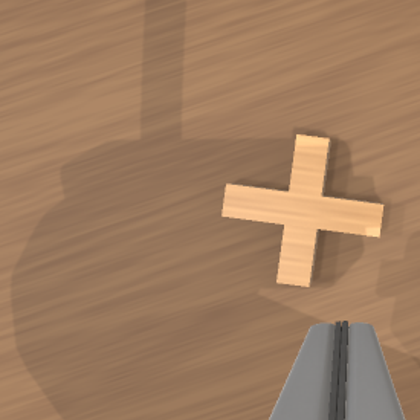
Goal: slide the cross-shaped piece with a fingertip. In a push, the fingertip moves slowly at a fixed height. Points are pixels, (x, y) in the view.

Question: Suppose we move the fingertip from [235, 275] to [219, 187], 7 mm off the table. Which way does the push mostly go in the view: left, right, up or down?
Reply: up

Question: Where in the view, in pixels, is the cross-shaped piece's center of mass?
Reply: [304, 209]

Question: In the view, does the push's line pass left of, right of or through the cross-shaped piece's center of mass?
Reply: Left of it

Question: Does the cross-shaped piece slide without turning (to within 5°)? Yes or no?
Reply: No
